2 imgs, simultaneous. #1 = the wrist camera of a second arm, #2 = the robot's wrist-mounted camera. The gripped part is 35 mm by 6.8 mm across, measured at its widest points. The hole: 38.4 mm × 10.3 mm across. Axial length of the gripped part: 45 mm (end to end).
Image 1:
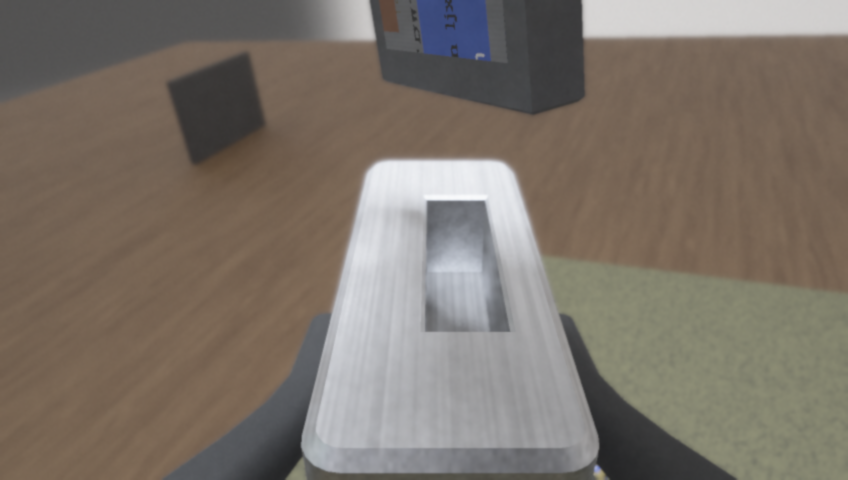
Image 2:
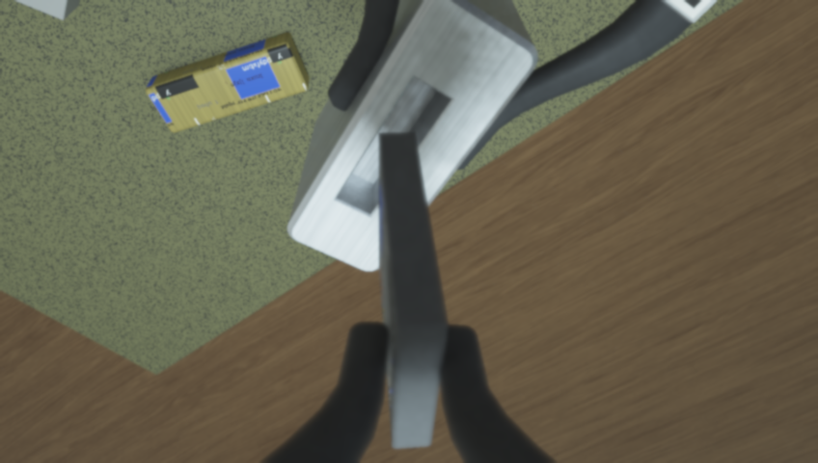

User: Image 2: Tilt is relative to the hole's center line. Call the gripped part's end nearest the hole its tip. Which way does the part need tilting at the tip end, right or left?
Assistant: Right

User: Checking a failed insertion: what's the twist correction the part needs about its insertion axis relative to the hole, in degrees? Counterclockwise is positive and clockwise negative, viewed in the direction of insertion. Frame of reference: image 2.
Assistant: -30°

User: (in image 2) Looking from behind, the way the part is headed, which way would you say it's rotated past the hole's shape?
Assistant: Counterclockwise.

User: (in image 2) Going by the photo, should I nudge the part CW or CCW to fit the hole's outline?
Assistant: Nudge it 30° CW.

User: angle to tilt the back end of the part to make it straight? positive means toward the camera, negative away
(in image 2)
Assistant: +7°

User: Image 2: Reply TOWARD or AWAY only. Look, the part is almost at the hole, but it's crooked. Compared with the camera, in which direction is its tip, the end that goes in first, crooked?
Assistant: TOWARD

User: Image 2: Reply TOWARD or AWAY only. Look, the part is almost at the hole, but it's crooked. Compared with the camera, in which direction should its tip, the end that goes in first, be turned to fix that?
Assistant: AWAY

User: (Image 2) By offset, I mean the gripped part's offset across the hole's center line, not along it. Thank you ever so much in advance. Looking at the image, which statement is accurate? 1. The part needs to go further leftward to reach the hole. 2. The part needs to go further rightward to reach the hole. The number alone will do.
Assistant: 1

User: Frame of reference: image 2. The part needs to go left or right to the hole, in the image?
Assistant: Left

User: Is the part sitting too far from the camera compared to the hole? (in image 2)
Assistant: No

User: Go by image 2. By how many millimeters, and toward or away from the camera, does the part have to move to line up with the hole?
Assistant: 2.5 mm away from the camera.
